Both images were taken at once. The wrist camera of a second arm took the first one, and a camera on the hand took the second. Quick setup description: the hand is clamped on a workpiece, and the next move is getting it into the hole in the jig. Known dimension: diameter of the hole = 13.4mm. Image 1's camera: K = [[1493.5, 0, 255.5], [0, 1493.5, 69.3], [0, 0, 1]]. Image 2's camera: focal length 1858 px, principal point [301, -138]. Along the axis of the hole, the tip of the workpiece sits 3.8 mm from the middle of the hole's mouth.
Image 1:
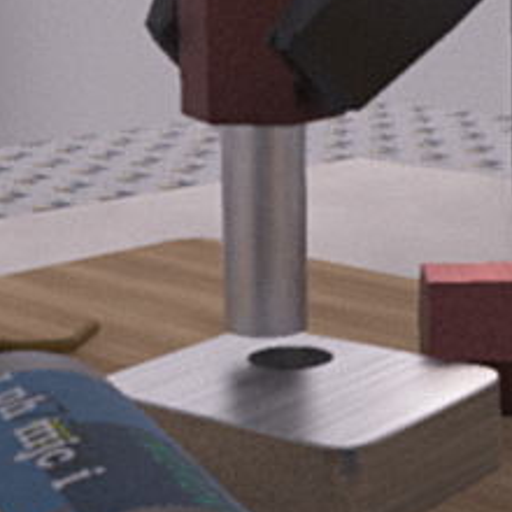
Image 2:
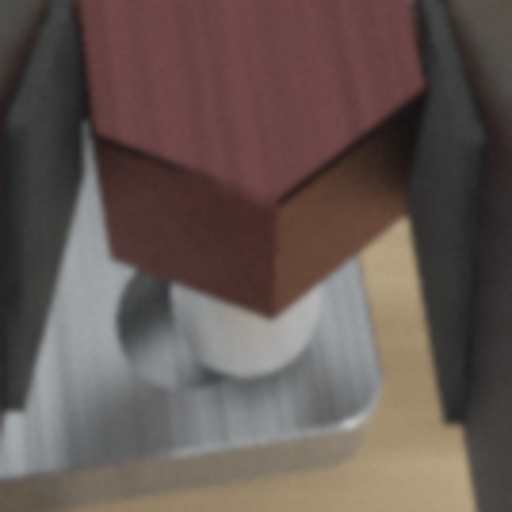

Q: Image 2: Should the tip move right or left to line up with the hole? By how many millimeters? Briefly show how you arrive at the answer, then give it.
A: Tip at [246, 304], hole at [187, 318]
Gap along the axis ≈ 3.8 mm
Pushed straight in, it lands at [245, 318]
Its miss has a component of 57.8 px right
Scale that way ≈ 10.76 px/mm
Offset = 57.8 / 10.76 = 5.4 mm
=> 5.4 mm left
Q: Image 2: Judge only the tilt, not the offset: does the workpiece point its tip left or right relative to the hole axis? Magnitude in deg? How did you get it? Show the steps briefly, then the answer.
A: Tip at [246, 304]
50 mm back along its center line: [247, 62]
If it were straight, that would be at [257, 62]
The difference has a component of 10.4 px left
At about 14.59 px/mm, that's 10.4 / 14.59 = 0.7 mm
Its tail end leans asin(0.7 / 50) = 1° that way, so its tip points right
=> 1° right
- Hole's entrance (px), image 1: [290, 357]
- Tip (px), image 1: [266, 326]
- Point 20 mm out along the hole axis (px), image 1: [287, 228]
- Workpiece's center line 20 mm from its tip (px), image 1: [264, 200]
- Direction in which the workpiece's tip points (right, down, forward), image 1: [0.02, 0.99, 0.11]
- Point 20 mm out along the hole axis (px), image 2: [185, 240]
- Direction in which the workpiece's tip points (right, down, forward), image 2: [-0.03, 0.53, 0.85]
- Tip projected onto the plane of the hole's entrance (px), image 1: [266, 350]
